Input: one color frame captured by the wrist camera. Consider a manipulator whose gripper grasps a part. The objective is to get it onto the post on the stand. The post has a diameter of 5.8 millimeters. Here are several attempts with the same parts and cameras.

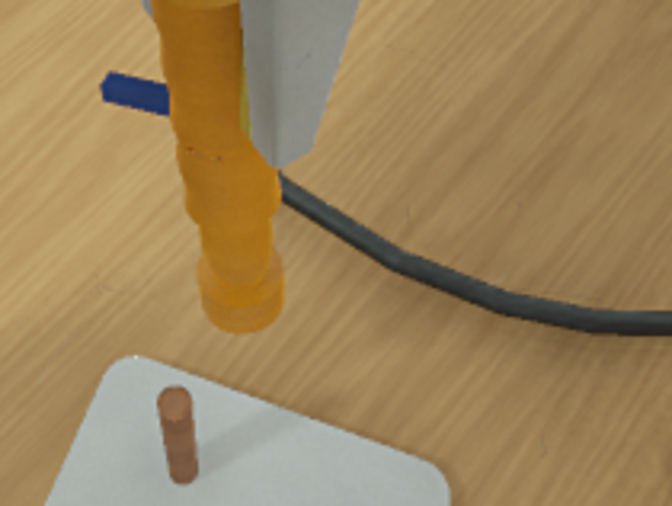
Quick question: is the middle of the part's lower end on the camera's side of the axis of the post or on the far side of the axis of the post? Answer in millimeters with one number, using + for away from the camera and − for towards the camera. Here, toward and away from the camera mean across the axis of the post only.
14.5
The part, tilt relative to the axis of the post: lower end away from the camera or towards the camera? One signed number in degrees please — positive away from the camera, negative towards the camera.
-7
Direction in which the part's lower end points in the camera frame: [0.10, 0.62, 0.78]

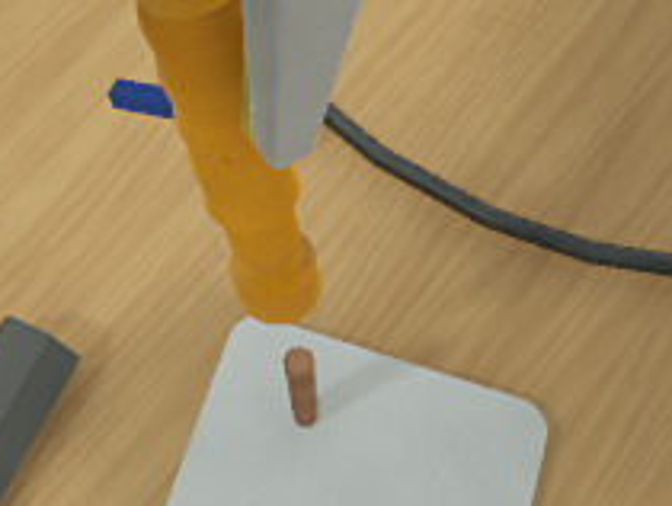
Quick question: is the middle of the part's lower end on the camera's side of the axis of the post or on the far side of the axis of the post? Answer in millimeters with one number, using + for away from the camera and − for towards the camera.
3.3
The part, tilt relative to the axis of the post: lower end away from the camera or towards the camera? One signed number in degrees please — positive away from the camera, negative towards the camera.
-9
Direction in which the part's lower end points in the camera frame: [0.22, 0.58, 0.78]

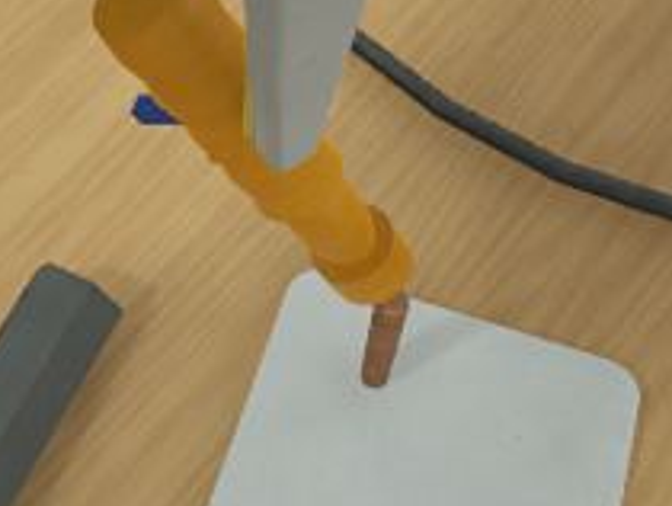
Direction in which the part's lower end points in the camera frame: [0.51, 0.50, 0.70]

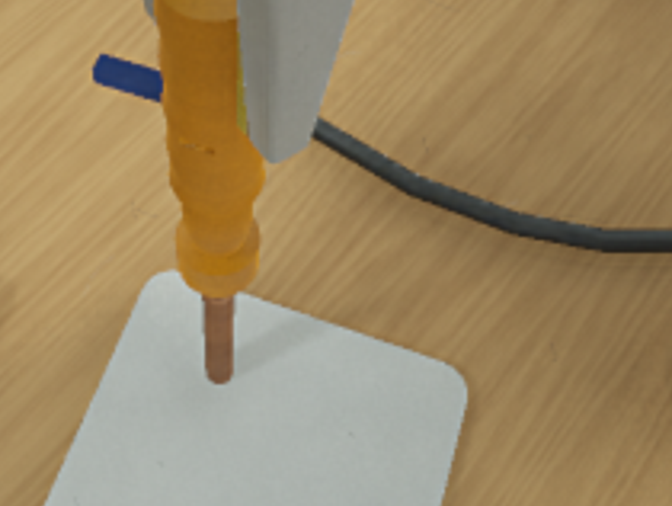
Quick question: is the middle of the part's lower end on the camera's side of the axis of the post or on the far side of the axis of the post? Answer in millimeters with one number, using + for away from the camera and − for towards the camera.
0.0
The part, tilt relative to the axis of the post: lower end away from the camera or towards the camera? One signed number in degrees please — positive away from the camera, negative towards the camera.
0
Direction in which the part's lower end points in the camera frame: [0.03, 0.52, 0.85]

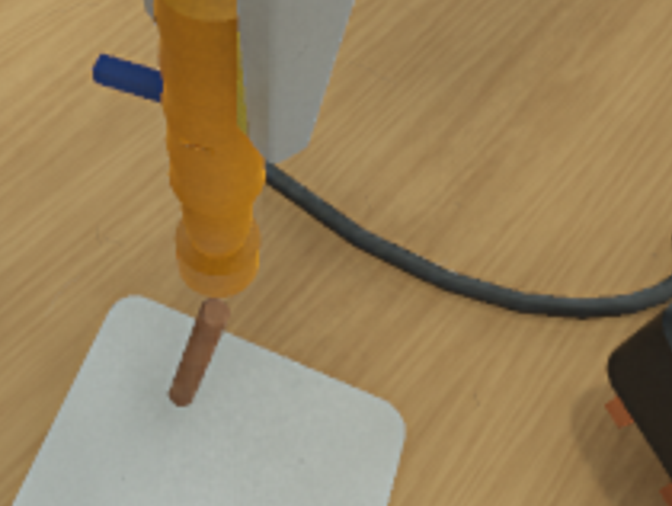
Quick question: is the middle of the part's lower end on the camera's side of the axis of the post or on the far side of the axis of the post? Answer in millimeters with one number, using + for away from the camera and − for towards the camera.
-4.0
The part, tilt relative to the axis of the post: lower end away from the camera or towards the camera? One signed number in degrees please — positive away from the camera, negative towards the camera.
7
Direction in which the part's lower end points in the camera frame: [0.03, 0.52, 0.85]

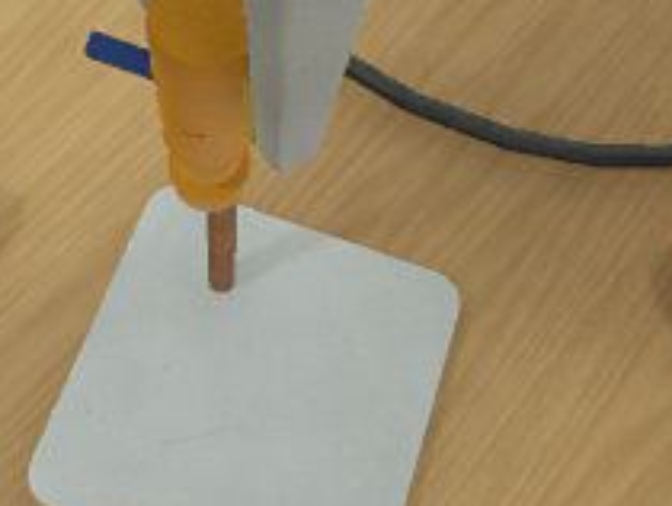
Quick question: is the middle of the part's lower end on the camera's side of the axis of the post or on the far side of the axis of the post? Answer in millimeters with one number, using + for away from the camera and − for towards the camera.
-0.1
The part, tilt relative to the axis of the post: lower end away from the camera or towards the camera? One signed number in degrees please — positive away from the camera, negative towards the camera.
12
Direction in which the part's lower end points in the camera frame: [0.02, 0.25, 0.97]

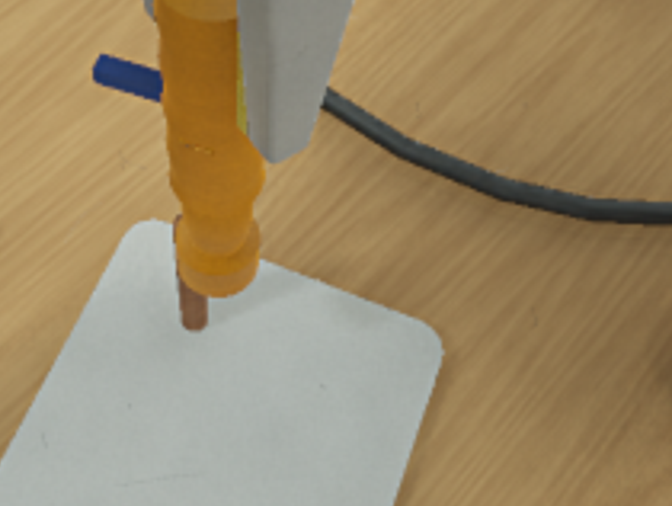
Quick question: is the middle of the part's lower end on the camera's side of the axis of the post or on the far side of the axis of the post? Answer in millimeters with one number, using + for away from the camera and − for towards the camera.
-9.5
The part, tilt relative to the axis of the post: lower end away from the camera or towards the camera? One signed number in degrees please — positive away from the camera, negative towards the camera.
0
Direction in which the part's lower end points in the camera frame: [0.03, 0.52, 0.85]

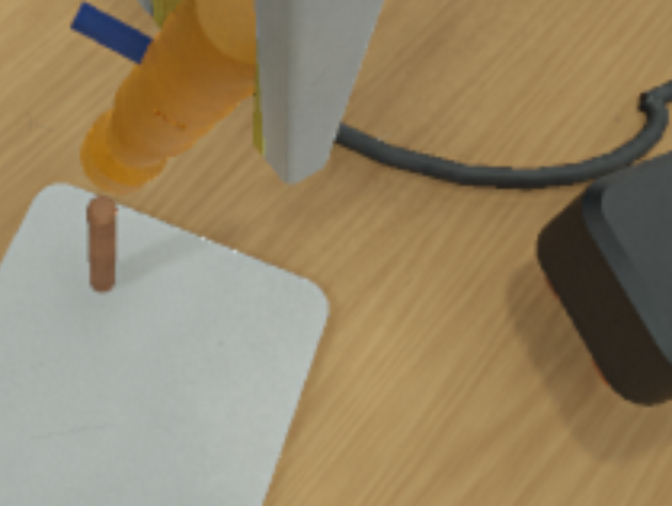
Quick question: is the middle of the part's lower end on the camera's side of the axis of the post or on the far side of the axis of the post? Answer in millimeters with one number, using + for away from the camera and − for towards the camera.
2.0
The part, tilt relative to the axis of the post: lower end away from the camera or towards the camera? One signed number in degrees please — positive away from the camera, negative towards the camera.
12
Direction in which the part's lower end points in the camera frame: [-0.28, 0.21, 0.94]
